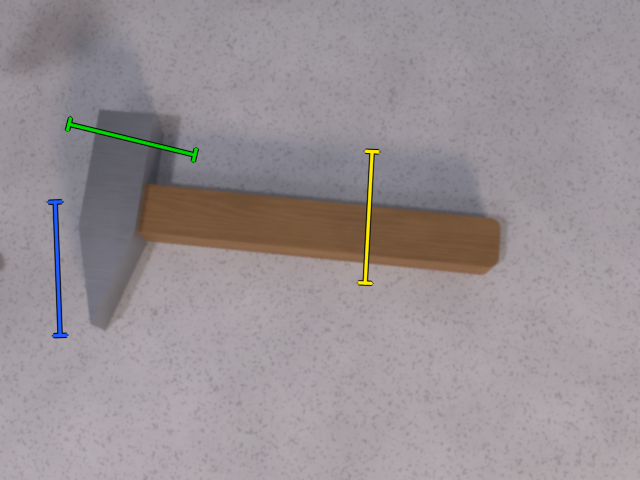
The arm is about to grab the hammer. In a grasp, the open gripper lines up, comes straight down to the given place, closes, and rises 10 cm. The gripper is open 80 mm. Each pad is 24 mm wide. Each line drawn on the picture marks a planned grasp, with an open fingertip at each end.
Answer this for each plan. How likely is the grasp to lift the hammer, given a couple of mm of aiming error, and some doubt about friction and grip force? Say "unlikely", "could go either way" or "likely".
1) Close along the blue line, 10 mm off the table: unlikely
